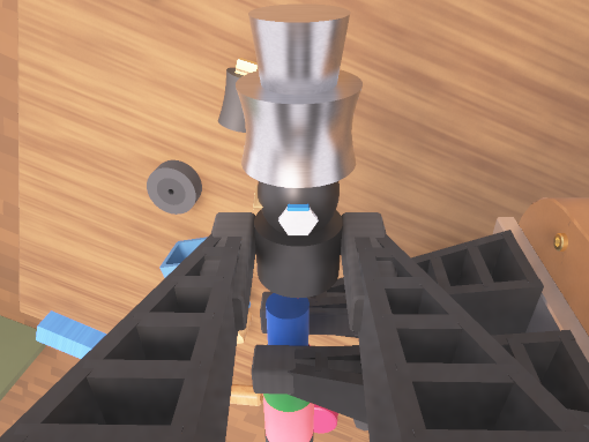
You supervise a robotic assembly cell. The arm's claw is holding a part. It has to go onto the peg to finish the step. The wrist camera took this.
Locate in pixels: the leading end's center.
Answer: (298, 271)
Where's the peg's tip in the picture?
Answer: (287, 303)
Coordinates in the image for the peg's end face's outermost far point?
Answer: (287, 289)
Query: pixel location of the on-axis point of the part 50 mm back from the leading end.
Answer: (299, 61)
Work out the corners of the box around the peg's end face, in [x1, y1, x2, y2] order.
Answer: [265, 289, 309, 319]
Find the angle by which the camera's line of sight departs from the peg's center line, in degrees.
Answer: 47 degrees
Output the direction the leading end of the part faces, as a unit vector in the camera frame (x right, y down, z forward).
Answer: [0.01, 0.80, 0.60]
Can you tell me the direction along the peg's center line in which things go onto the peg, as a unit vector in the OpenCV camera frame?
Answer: [0.01, 0.80, 0.60]
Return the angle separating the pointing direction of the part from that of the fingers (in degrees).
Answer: 90 degrees
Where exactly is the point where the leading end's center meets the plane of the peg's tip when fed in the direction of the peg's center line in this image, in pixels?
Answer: (297, 302)
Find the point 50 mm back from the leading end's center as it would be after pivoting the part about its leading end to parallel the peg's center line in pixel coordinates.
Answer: (299, 61)
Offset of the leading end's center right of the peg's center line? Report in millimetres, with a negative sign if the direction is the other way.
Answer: 3
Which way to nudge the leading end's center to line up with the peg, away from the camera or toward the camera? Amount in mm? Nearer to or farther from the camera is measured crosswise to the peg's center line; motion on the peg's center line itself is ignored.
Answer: 0 mm
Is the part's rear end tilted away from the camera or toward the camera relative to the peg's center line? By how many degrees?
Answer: 0 degrees
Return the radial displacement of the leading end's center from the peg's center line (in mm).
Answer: 3 mm
